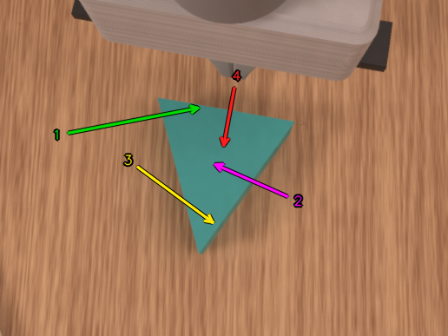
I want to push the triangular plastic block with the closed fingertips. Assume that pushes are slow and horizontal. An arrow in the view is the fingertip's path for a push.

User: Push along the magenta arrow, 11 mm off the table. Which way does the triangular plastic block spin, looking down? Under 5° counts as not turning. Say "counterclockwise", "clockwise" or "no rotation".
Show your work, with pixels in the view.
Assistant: The push goes from (287, 196) to (215, 164).
In the view, it goes mostly left.
The center of mass is at (218, 161).
The push's line passes through the center of mass.
Pushing left, through the center of mass, slides it with almost no turn.
Answer: no rotation
